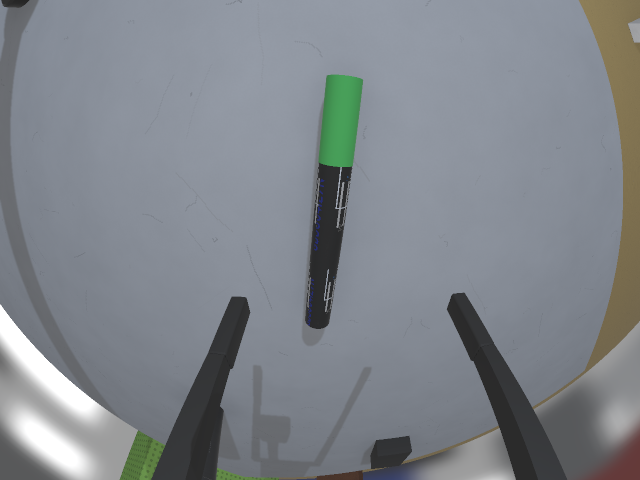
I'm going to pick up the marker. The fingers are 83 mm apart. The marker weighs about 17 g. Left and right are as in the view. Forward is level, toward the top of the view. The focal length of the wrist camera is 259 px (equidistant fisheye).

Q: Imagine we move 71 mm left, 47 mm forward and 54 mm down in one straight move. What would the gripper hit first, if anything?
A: The marker

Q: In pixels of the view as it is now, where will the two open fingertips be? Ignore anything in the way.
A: (152, 169) and (288, 155)

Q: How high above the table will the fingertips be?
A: -2 mm

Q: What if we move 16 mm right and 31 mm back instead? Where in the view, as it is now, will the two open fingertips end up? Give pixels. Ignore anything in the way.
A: (292, 353) and (456, 344)

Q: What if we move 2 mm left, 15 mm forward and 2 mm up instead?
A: (237, 279) and (457, 277)

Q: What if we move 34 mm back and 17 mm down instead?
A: (266, 330) and (419, 327)

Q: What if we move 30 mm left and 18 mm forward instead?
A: (173, 264) and (388, 266)
